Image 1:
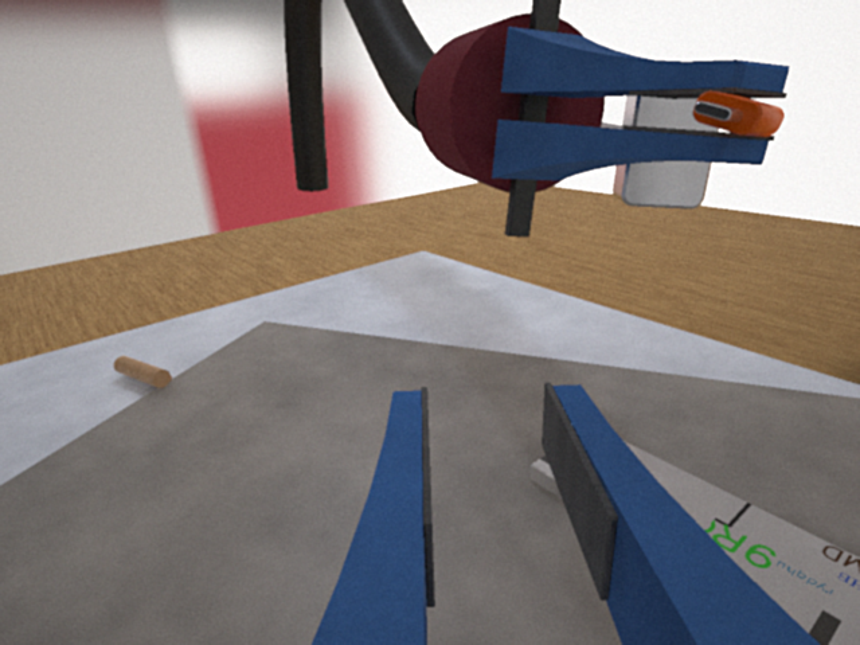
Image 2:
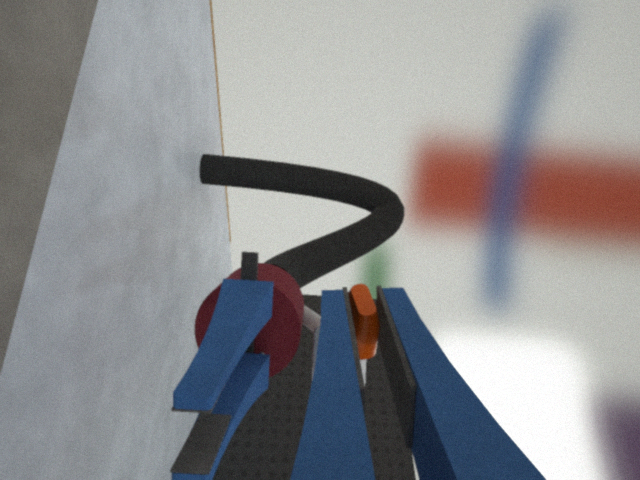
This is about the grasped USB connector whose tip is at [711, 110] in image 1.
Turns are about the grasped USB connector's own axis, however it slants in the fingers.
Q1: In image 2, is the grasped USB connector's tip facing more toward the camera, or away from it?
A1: away
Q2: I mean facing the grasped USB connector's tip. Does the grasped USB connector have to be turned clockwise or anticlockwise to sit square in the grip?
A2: anticlockwise
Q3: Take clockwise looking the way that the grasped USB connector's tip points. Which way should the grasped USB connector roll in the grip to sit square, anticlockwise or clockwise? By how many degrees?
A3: clockwise, 11.8°
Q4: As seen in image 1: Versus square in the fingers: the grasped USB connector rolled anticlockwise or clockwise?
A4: clockwise
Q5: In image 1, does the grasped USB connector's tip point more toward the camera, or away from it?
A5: toward
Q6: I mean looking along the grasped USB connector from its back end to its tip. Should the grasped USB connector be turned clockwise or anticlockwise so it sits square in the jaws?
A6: clockwise
